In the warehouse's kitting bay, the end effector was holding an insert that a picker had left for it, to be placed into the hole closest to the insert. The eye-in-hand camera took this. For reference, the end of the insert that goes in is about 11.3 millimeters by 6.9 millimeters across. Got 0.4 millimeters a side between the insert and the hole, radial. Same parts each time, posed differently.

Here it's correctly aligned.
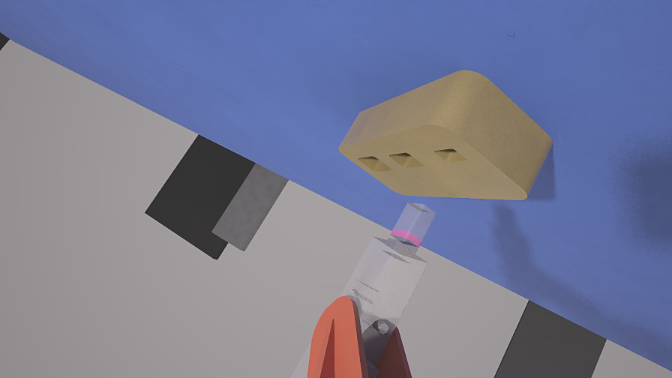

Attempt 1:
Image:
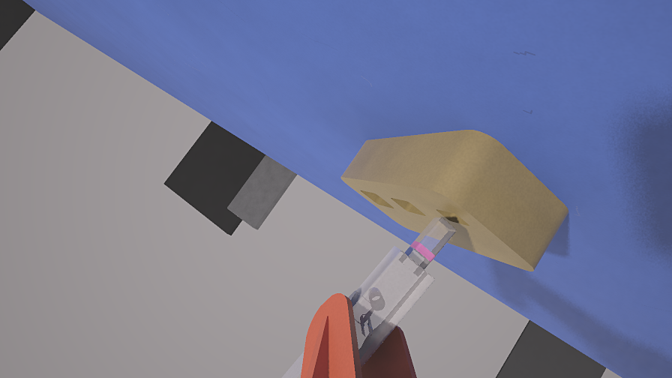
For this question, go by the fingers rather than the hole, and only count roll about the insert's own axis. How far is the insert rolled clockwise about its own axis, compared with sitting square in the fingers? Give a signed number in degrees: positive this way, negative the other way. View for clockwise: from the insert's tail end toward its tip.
-21
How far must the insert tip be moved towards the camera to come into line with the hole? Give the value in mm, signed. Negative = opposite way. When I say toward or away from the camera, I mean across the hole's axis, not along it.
+1.2
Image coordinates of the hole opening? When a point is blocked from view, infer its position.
x=452, y=217
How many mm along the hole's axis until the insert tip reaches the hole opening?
2.8 mm

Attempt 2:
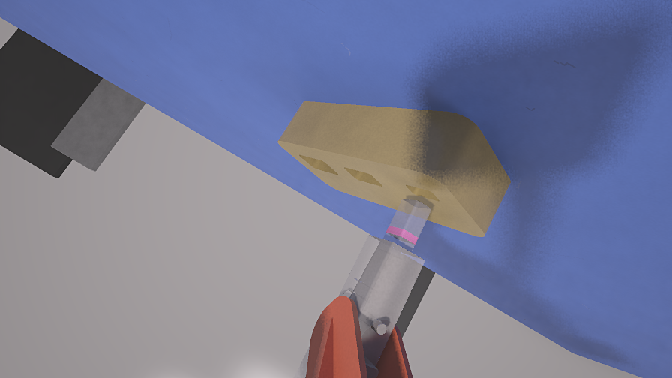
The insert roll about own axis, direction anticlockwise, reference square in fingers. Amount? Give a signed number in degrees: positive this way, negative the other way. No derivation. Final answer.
0
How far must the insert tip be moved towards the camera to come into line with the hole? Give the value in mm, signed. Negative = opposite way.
-0.2
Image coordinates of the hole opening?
x=422, y=193
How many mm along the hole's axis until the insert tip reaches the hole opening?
4.6 mm

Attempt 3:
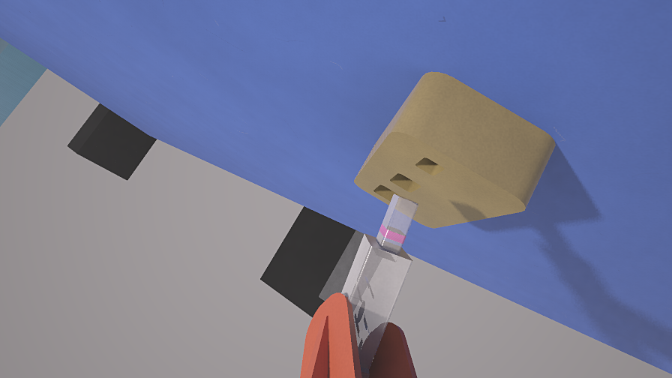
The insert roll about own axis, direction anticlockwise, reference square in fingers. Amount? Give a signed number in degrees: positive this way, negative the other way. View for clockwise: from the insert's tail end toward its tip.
+14
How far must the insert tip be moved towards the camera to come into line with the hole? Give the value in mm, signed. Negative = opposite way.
-0.2
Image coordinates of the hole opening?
x=429, y=166
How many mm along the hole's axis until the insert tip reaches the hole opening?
13.7 mm

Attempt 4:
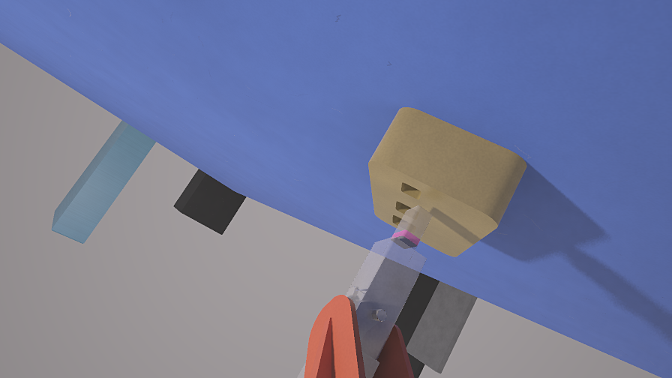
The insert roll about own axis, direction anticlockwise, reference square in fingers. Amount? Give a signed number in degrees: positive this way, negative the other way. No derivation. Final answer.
+11
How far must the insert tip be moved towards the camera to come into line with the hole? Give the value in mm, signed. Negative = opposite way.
+7.2
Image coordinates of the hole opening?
x=410, y=191
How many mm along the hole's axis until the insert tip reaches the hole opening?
4.0 mm

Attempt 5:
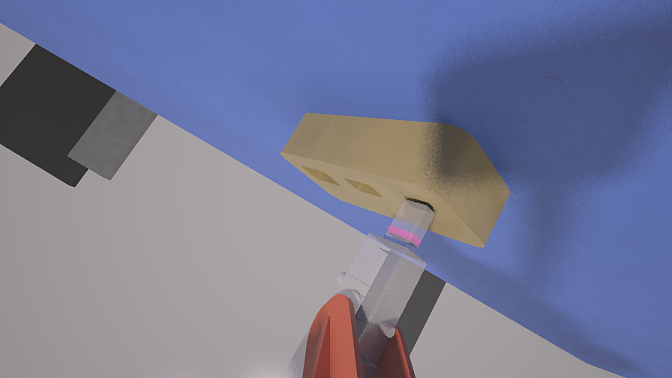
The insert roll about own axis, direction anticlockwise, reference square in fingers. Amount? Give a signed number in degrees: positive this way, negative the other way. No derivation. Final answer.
-20
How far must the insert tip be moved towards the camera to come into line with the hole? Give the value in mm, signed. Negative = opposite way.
0.0
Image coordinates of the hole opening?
x=420, y=204
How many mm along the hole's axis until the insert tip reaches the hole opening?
0.9 mm

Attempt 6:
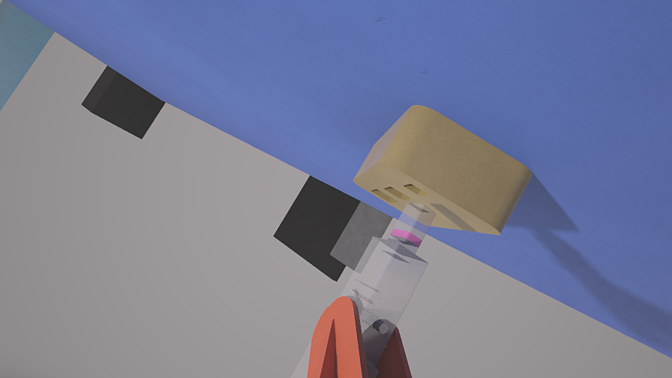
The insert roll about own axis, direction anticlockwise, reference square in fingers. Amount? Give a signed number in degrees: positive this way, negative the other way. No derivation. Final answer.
0
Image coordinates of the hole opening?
x=415, y=190
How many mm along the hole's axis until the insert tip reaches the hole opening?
4.7 mm

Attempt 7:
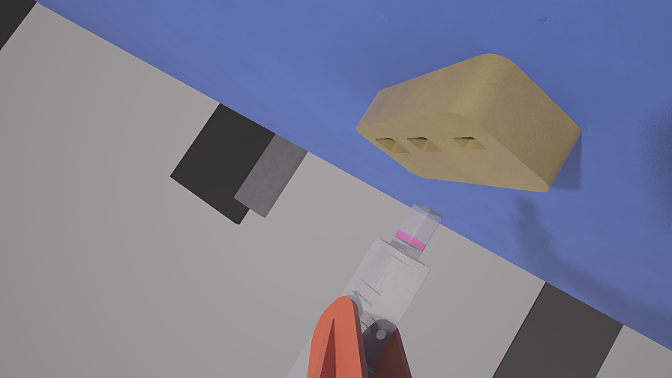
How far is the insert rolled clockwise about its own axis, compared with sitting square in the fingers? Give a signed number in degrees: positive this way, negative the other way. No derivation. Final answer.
0
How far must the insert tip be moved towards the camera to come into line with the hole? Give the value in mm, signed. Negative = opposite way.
+0.1
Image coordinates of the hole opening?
x=469, y=143
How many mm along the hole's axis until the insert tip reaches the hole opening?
28.5 mm
